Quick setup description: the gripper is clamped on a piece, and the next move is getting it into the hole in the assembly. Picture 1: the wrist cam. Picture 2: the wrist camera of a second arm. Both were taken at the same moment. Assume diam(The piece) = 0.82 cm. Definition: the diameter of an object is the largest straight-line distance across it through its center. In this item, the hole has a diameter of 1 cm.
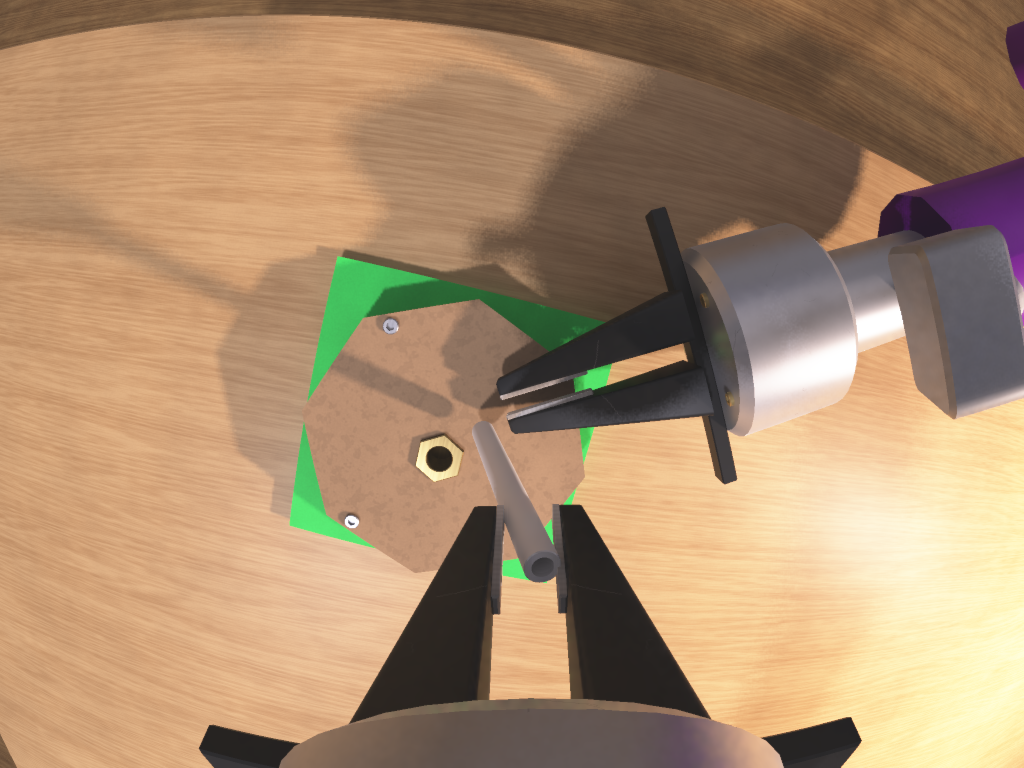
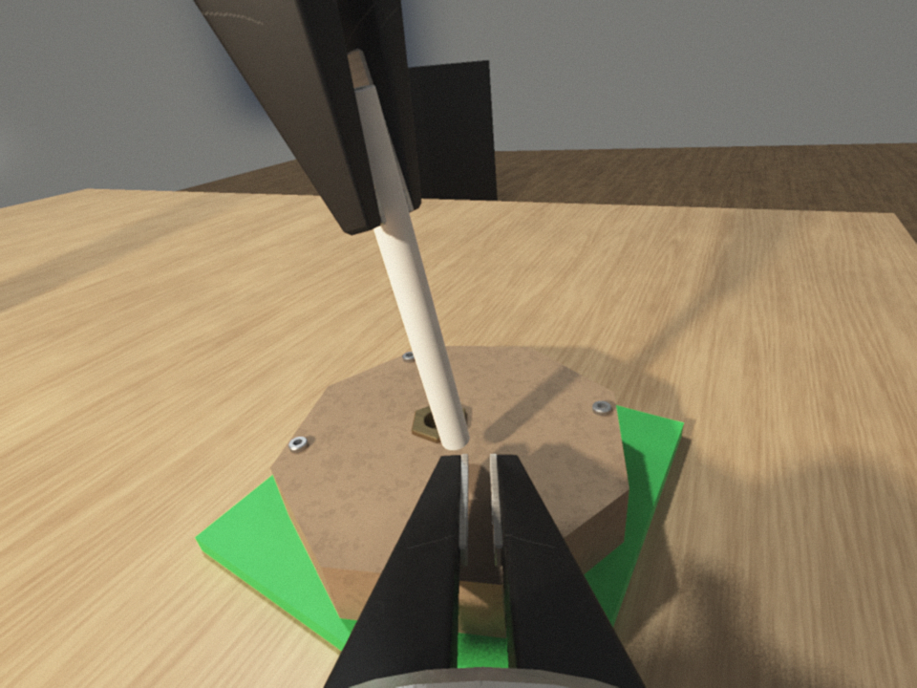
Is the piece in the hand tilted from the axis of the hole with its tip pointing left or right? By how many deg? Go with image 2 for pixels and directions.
Right, 7°
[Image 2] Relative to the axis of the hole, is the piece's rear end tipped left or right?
Left
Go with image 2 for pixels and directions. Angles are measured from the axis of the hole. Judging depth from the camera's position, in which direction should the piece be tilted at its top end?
Away from the camera's position
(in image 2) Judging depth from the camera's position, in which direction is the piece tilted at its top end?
Toward the camera's position
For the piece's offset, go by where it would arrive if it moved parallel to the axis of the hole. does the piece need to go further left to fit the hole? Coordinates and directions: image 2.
yes
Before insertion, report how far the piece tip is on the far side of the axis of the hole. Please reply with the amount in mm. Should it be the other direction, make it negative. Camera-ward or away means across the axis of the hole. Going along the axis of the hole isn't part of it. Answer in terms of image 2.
-21
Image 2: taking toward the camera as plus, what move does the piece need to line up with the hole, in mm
-21 mm
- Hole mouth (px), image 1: (439, 459)
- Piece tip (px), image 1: (483, 431)
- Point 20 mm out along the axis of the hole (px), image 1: (435, 475)
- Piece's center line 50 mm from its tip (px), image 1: (507, 487)
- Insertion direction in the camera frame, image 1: [-0.08, -0.16, 0.98]
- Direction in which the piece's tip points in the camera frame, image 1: [-0.19, -0.23, 0.96]
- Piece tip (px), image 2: (455, 439)
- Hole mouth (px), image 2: (438, 418)
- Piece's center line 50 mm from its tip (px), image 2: (411, 287)
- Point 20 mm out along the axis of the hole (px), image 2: (431, 367)
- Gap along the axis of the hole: 7 mm
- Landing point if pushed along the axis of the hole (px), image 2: (458, 458)
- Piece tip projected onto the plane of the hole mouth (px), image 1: (482, 426)
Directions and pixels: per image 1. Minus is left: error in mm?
16 mm
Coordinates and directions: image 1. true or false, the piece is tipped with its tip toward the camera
true
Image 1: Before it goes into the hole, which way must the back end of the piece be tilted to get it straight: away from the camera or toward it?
The back end must be tilted 4° toward the camera.
